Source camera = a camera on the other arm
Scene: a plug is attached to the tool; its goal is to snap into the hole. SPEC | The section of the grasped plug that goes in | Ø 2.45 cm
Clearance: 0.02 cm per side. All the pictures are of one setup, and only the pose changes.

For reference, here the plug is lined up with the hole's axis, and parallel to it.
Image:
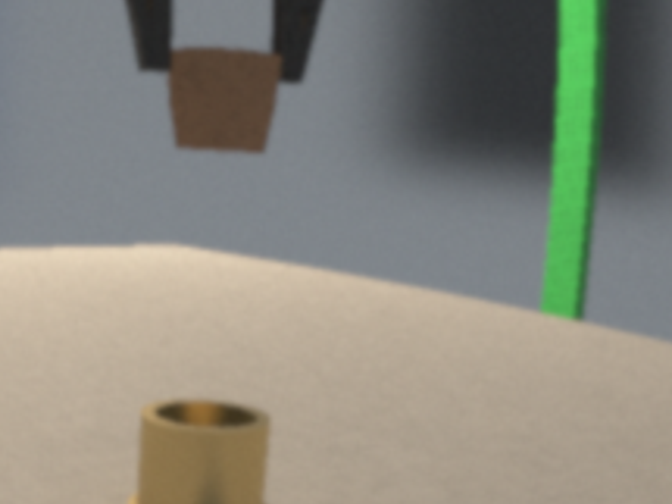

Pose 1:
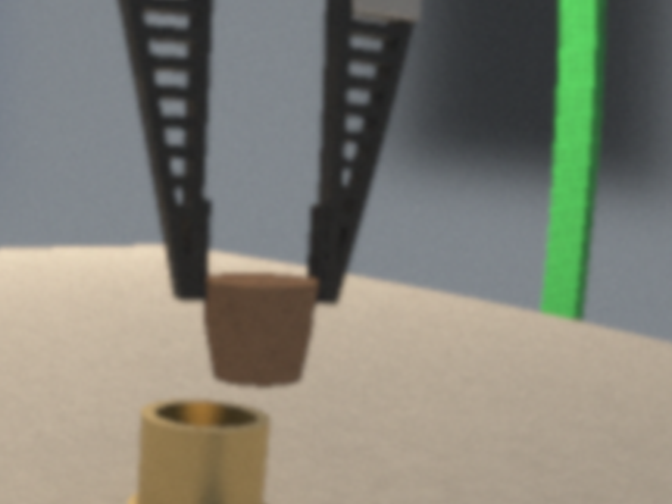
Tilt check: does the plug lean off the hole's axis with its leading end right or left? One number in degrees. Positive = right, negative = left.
3
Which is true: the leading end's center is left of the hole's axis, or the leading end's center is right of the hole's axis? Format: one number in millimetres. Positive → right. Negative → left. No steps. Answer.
11.3
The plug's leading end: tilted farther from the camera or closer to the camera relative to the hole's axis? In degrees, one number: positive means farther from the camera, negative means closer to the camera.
1
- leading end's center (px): [257, 377]
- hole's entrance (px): [205, 414]
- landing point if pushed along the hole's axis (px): [253, 427]

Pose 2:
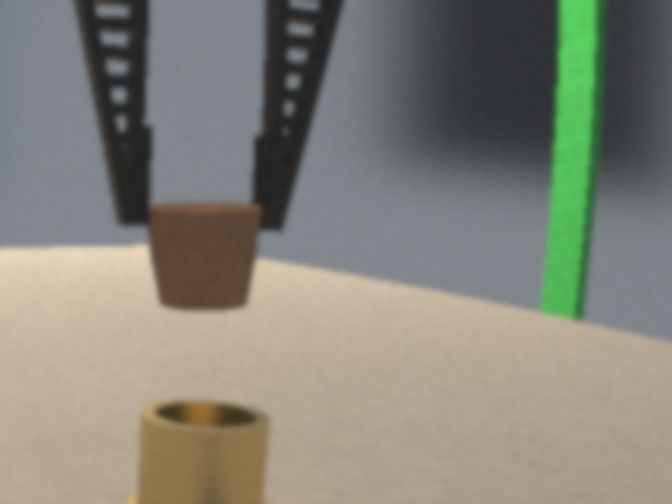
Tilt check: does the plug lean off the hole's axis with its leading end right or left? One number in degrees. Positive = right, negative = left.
3
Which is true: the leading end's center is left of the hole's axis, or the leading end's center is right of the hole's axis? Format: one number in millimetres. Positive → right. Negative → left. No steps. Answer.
-2.1
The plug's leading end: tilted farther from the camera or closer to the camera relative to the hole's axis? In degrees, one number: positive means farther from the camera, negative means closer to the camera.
4
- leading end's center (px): [203, 303]
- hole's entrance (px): [205, 414]
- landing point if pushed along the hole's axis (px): [196, 417]

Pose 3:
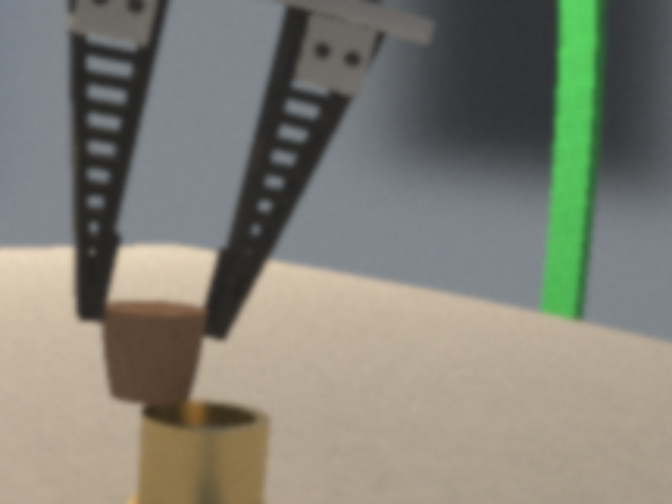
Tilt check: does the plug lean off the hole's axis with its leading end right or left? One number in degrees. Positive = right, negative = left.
0
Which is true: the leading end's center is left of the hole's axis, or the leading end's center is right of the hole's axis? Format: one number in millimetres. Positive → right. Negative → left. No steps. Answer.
-13.9
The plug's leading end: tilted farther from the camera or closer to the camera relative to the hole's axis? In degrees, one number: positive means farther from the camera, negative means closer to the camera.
0
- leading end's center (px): [150, 395]
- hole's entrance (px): [205, 414]
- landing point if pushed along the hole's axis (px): [149, 400]

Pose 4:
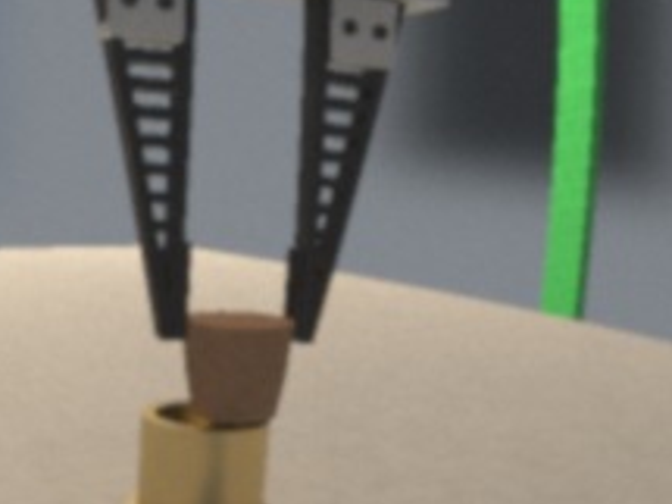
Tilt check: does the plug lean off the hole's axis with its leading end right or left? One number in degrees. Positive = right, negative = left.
1
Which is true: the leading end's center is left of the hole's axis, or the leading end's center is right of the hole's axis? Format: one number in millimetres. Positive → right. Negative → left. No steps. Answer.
6.6
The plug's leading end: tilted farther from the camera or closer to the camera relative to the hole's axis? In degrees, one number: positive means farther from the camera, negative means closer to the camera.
1
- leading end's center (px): [233, 412]
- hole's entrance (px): [205, 414]
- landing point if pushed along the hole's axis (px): [233, 417]

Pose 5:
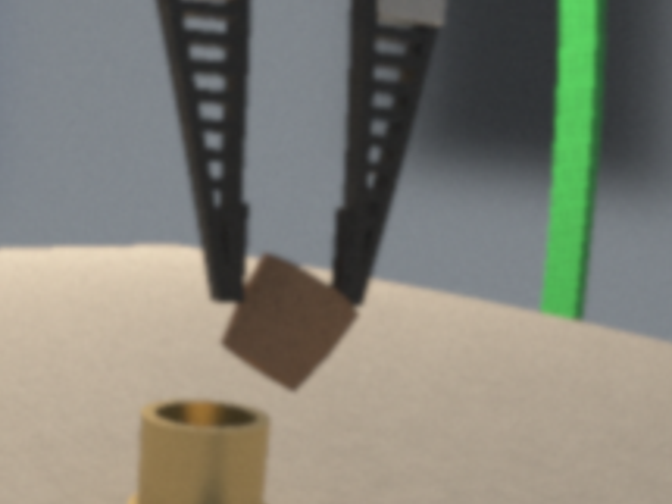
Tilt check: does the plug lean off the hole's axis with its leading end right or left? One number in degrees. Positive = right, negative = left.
-29
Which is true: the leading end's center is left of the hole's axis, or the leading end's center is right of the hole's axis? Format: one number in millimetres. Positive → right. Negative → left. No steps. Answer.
11.2
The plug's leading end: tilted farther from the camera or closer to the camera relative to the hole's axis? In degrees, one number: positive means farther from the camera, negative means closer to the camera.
-16
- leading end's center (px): [257, 367]
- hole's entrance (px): [205, 414]
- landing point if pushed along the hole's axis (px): [253, 429]

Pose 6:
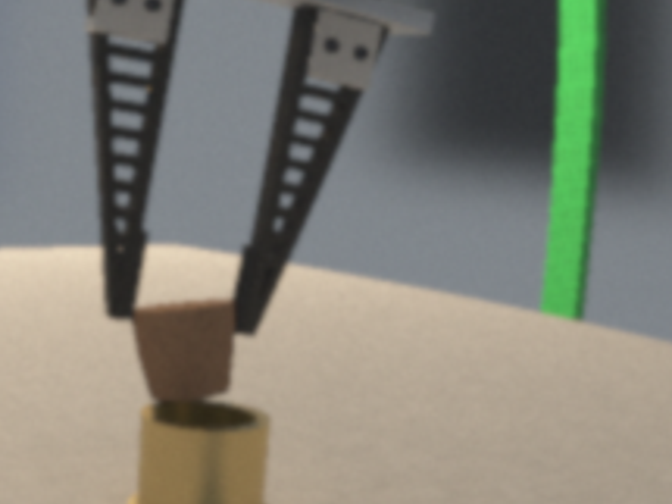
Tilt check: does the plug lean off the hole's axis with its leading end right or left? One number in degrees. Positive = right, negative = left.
9
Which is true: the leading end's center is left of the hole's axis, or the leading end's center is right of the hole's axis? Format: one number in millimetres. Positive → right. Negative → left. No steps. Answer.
-4.2
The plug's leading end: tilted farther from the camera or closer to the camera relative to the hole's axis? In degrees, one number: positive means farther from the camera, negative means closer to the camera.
-3
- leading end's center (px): [189, 393]
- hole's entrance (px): [205, 414]
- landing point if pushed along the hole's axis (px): [189, 400]
